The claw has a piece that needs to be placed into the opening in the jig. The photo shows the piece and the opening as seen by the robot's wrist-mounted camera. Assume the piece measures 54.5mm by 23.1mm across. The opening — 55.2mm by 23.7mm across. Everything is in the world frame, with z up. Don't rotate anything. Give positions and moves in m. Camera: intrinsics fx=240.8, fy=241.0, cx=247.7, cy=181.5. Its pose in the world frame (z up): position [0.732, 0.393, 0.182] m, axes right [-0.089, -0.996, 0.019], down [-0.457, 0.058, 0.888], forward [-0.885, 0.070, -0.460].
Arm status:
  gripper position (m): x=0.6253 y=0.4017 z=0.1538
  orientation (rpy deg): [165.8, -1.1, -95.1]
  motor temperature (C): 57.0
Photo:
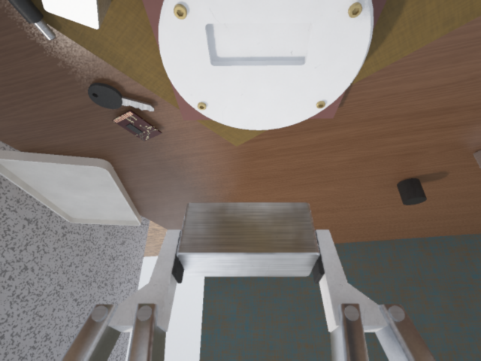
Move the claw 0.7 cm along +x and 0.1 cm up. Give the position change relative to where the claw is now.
x=0.0070 y=0.0000 z=0.0010
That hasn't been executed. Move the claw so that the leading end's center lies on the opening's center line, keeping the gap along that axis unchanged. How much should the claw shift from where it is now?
x=0.0267 y=-0.0099 z=0.0000
